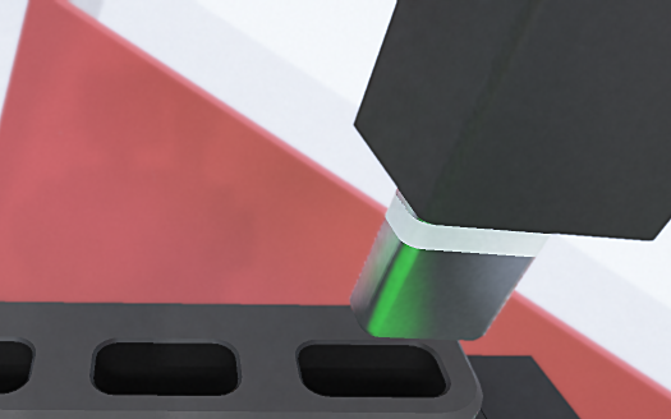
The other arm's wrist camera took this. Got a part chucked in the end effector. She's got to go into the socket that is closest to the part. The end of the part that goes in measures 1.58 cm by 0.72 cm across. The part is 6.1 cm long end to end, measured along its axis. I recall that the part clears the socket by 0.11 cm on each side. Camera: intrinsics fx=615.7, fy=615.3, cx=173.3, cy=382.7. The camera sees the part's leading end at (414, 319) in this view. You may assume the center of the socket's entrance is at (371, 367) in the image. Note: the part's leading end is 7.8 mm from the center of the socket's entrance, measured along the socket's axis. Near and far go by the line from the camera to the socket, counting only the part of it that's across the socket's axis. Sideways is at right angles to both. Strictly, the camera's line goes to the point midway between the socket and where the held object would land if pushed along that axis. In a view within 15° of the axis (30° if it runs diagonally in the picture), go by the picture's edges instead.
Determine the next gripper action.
Tilt the part's back end 6.0 degrees left and 4.2 degrees towards the camera, pivoting on its tip. Twist it 5.6 degrees clockwise, as seen from its back end. Move the part 2.7 mm left and 1.6 mm towards the camera. Then push it straight in.
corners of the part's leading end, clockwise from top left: (346, 298), (459, 304), (484, 341), (364, 336)
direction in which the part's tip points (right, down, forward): [-0.14, 0.70, 0.70]
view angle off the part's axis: 57.8 degrees
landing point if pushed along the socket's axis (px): (395, 366)
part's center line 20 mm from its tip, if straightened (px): (478, 157)
